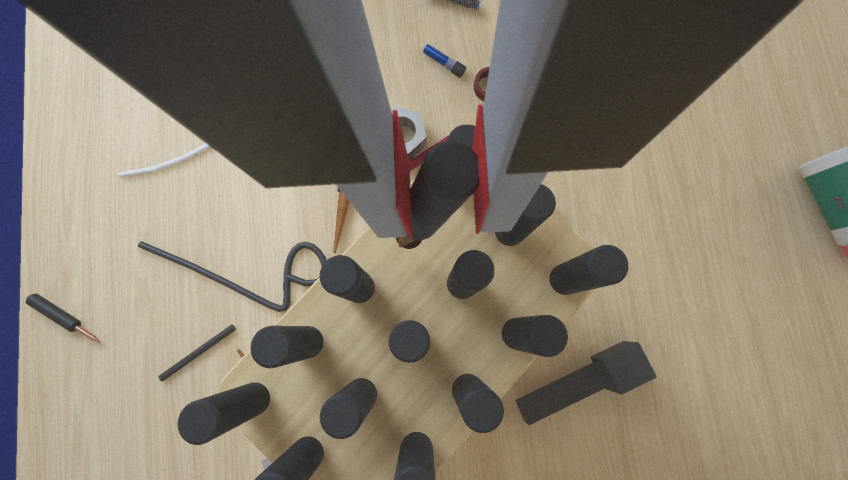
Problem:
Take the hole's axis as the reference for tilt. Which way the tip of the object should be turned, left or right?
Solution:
It should be turned to the right.
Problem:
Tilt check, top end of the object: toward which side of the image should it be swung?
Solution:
Left
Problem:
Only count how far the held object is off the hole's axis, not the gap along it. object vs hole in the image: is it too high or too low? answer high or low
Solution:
low
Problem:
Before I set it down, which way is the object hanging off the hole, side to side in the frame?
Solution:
Left
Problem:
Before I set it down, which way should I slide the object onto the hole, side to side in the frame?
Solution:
Right
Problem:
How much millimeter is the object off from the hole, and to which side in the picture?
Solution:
3 mm to the left
